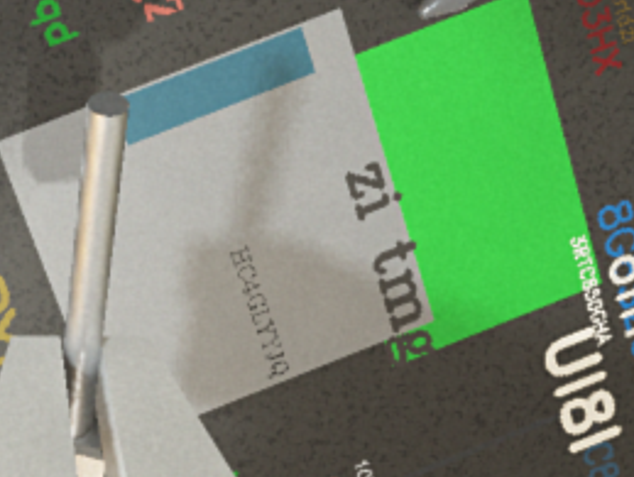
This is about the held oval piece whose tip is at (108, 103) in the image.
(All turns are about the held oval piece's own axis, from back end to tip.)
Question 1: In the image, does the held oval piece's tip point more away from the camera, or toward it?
toward
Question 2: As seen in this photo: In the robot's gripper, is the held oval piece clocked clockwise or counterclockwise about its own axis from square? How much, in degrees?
17° clockwise
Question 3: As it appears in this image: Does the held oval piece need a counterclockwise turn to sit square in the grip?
yes
